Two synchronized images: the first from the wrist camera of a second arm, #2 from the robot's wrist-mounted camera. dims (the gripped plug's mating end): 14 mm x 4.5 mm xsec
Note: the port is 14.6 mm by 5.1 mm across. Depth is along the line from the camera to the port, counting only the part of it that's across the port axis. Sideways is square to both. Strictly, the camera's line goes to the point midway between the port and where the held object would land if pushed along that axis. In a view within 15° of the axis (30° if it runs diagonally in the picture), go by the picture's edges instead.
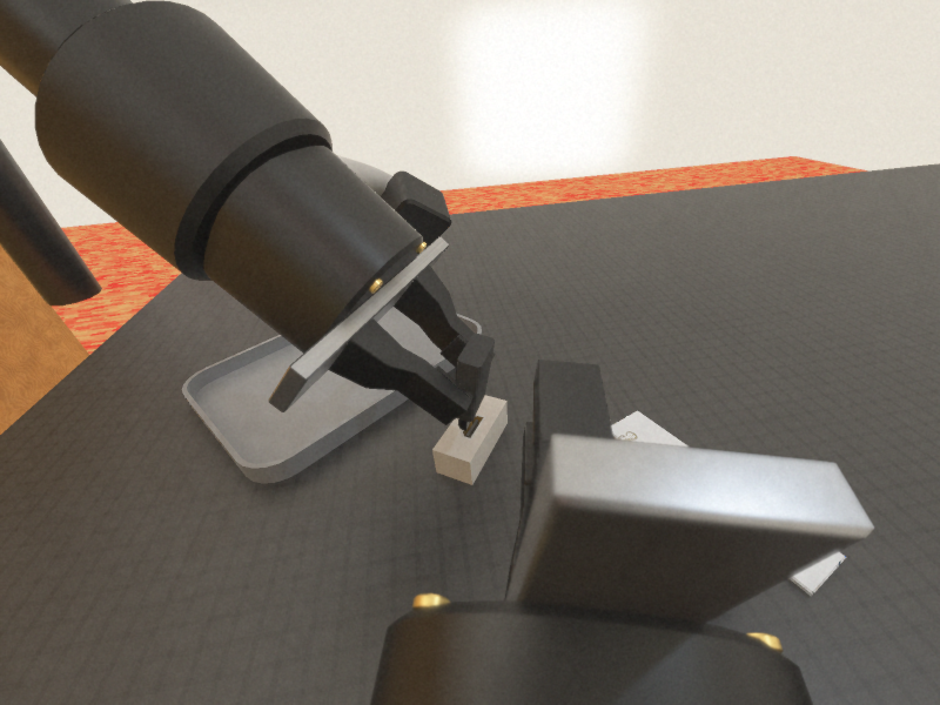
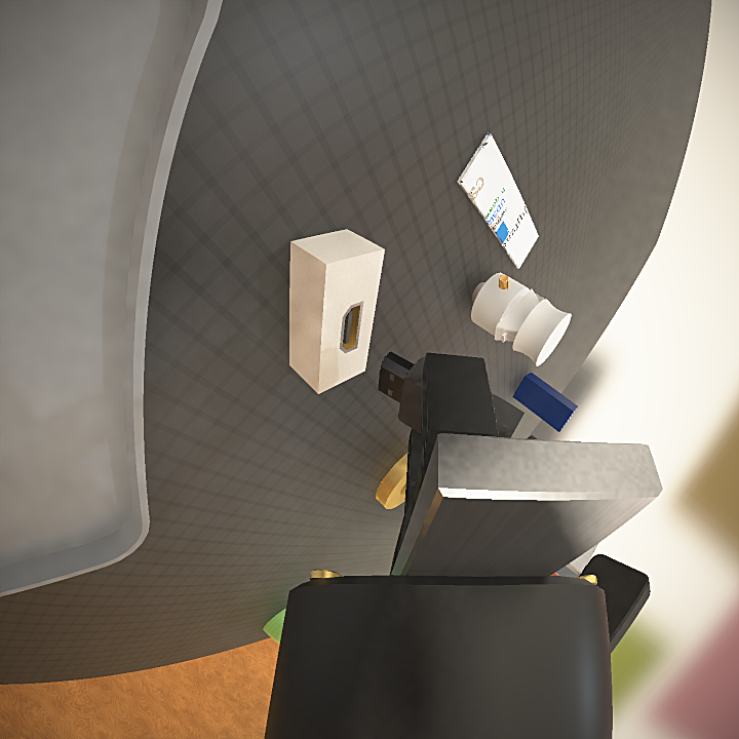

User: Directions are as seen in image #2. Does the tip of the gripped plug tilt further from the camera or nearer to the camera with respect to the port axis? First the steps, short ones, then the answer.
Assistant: If it were straight, the gripped plug would be seen about 62° from end-on
It's seen about 69° from end-on
Its rear end leans 69 - 62 = 7° further from the camera, so its tip points nearer to the camera
Final answer: nearer
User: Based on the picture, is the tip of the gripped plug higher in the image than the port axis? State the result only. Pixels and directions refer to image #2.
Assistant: no
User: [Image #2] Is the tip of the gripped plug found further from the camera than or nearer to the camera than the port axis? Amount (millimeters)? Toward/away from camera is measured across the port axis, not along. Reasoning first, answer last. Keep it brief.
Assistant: Image #2: tip at [383, 373], port at [350, 329]
Image #1: tip at [466, 418], port at [472, 426]
Let g be the gap along the axis, d the offset away from image #2's camera, and s the offset downward in image #2
s ≈ 3.9 mm
In image #2 it looks 14.7 mm out along the axis: 0.81 g + 0.59 d - 0.01 s = 14.7
In image #1 it looks 3.5 mm out along the axis: 0.71 g - 0.69 d - 0.16 s = 3.5
Solving: g = 12.9 mm, d = 7.3 mm
Final answer: further, 7.3 mm
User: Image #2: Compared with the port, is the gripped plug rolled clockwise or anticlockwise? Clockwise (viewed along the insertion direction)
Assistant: anticlockwise
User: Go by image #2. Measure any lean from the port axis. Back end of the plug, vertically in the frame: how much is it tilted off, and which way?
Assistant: 9°, up
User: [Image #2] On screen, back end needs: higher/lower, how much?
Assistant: Lower, 9°
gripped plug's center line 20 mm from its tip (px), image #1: [471, 385]
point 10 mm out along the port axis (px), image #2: [374, 348]
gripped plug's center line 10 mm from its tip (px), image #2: [413, 390]
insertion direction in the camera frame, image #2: [-0.66, -0.56, 0.50]
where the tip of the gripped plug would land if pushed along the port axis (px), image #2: [353, 348]
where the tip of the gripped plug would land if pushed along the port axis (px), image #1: [468, 439]
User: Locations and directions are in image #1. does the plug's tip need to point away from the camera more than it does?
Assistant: no
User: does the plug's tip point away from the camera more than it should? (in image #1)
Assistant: yes
